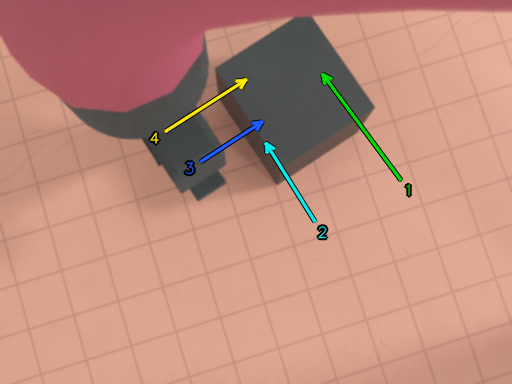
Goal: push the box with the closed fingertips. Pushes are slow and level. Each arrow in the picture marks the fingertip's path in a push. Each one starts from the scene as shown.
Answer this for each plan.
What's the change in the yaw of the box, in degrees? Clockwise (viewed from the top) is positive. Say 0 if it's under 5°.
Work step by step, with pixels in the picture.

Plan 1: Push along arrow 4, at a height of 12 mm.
Center of mass: (291, 102)
Path: (165, 131) to (245, 80)
Looking along the push, its line passes 30 mm left of the center of mass.
Pushing on the left turns it clockwise.
Answer: 16

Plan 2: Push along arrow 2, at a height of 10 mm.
Center of mass: (291, 102)
Path: (314, 221) to (266, 143)
Looking along the push, its line passes 21 mm left of the center of mass.
Pushing on the left turns it clockwise.
Answer: 32
